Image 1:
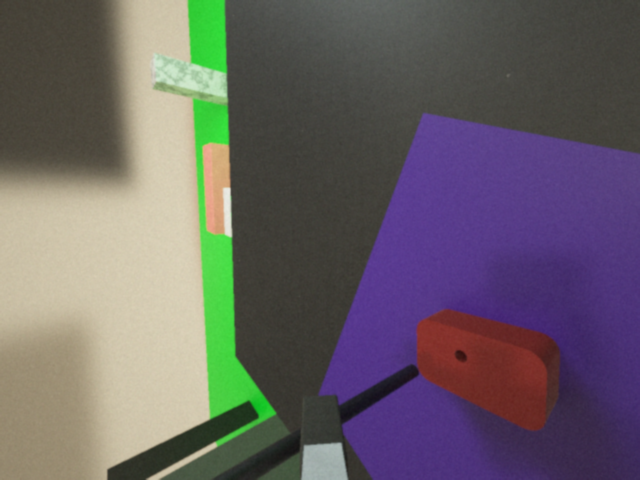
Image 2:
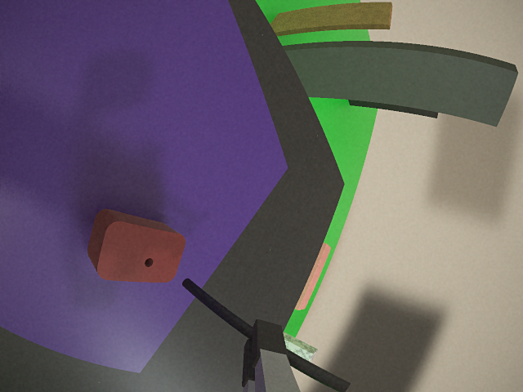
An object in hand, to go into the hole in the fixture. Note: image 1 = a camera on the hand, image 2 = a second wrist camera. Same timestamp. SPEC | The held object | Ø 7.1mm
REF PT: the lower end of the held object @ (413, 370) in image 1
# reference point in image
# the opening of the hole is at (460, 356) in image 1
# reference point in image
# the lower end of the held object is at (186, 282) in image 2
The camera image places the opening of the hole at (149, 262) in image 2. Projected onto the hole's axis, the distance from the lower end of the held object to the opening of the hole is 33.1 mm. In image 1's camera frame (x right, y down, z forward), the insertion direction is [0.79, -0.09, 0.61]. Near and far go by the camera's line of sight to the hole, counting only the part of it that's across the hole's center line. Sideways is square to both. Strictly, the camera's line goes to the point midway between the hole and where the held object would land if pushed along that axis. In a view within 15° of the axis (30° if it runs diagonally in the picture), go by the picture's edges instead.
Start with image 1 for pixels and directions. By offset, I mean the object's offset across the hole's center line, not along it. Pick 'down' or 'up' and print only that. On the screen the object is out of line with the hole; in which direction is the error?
up
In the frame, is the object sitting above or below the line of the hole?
Above
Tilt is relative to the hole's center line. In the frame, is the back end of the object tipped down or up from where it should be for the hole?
up
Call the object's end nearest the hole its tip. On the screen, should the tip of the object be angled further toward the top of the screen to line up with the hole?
Yes
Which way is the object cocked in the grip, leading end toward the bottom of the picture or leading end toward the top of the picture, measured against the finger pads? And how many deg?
0°
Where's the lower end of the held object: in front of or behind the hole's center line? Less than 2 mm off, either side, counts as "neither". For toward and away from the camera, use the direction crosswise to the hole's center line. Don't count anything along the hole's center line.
Behind
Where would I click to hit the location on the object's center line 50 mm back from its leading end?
(352, 407)
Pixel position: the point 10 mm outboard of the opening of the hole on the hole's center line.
(453, 362)
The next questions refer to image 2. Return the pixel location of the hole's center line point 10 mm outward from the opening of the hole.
(155, 268)
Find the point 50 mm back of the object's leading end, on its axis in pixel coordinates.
(238, 323)
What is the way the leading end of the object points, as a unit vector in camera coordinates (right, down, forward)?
[-0.78, -0.28, 0.56]
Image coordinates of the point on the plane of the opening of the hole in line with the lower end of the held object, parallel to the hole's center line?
(161, 262)
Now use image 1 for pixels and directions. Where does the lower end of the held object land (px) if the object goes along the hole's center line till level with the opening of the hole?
(441, 350)
